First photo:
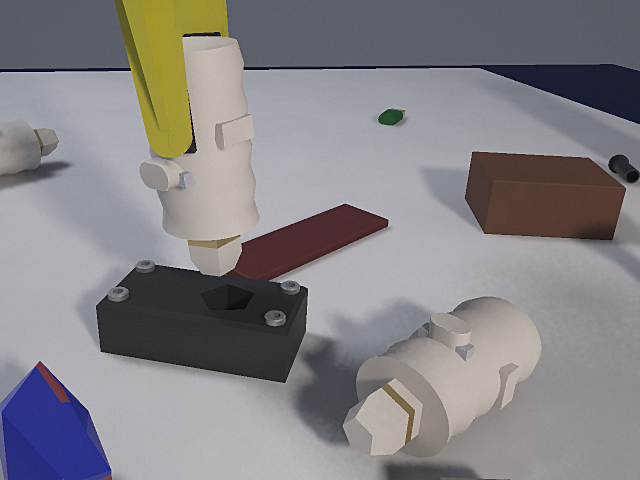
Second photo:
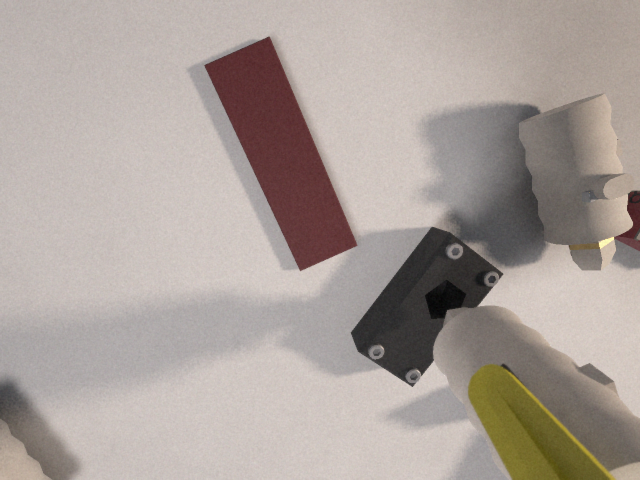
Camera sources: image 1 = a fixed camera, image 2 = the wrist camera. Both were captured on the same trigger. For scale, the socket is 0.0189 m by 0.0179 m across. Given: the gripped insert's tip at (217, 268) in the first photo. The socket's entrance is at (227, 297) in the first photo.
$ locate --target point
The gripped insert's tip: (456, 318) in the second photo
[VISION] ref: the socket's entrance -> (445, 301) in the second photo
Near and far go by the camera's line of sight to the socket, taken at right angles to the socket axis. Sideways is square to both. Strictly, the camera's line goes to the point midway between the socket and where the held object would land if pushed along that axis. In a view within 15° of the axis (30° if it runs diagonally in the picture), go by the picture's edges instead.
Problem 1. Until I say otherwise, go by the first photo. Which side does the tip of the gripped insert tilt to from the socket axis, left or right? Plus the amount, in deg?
Right, 6.3°

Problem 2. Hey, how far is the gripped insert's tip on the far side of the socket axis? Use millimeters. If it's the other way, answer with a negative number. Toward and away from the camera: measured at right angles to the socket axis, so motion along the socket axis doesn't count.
0

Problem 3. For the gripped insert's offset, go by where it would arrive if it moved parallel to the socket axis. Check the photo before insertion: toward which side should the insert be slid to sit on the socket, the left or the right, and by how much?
The right, 3 mm

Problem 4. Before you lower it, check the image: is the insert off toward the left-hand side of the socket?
Yes

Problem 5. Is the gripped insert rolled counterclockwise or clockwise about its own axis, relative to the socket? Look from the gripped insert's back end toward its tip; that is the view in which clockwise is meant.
Clockwise

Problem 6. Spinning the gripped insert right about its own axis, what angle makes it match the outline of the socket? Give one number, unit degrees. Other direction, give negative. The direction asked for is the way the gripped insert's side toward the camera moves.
+26.3
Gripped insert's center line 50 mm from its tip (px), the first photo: (197, 123)
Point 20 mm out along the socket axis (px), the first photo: (227, 245)
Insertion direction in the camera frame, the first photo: [-0.06, 0.90, 0.42]
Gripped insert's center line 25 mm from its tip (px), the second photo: (489, 357)
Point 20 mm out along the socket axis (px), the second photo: (469, 320)
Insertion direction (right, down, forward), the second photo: [-0.08, -0.17, 0.98]
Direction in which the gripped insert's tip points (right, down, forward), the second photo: [-0.04, -0.28, 0.96]
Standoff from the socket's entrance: 11 mm
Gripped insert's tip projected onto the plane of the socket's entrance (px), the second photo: (443, 308)
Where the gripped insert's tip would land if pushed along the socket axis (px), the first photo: (218, 298)
